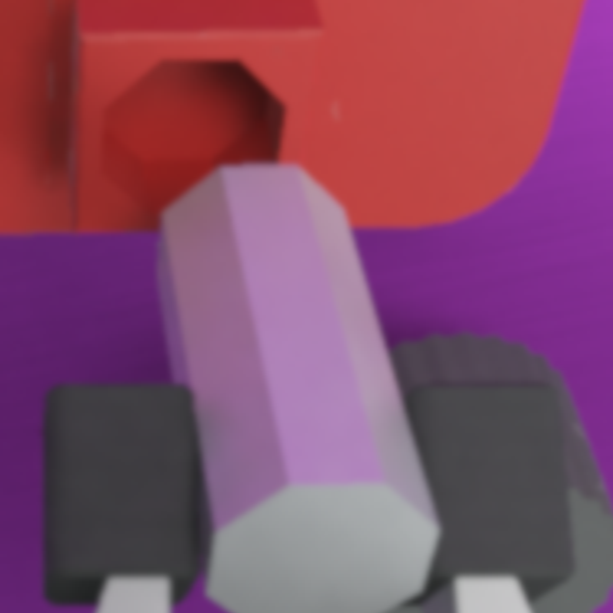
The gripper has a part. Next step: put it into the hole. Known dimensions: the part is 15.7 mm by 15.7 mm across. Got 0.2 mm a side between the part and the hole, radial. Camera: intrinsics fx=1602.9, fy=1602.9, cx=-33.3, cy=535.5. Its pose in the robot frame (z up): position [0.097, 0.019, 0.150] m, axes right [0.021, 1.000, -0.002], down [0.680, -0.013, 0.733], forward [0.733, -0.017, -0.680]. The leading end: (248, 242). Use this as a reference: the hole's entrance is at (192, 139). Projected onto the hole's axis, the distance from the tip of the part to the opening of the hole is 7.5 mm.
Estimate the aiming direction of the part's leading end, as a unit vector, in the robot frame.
[0.01, -0.02, -1.00]
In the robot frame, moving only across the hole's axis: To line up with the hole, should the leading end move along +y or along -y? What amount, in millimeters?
-y, 4.7 mm
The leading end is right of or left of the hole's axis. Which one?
Right
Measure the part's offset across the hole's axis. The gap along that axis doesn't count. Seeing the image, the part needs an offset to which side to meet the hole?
The left
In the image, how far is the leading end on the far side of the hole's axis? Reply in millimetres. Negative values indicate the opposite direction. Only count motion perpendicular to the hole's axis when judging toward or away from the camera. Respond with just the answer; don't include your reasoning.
+6.7
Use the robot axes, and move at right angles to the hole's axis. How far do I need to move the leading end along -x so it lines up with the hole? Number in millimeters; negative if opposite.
+5.7
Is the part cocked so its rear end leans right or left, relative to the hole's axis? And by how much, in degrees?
Right, 1 deg
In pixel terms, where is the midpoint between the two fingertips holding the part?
(290, 406)
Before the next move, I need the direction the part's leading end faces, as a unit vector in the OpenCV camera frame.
[-0.01, -0.72, 0.69]
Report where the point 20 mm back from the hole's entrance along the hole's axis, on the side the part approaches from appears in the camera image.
(215, 280)
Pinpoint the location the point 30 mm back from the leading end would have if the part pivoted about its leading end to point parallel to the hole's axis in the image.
(295, 483)
